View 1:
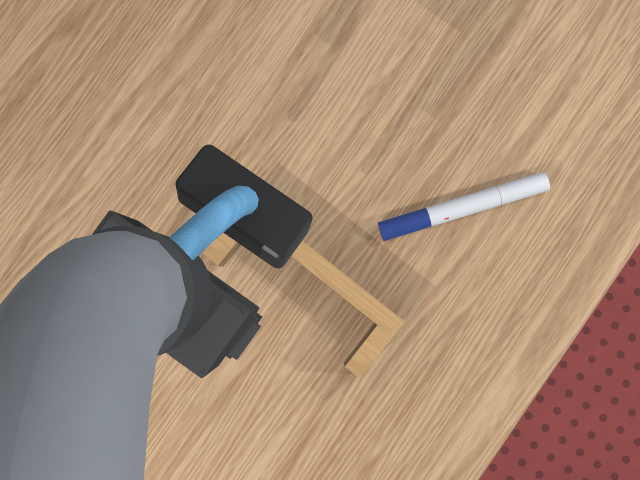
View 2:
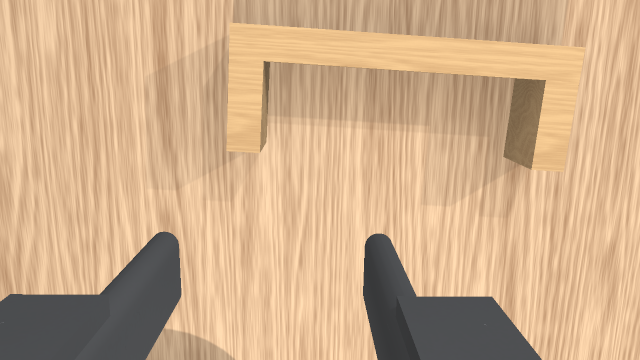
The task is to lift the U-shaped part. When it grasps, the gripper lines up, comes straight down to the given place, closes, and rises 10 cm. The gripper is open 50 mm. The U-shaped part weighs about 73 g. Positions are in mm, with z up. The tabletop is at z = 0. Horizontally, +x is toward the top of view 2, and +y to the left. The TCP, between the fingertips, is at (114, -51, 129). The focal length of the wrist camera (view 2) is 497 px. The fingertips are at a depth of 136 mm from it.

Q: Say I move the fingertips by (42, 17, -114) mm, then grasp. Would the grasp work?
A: Yes
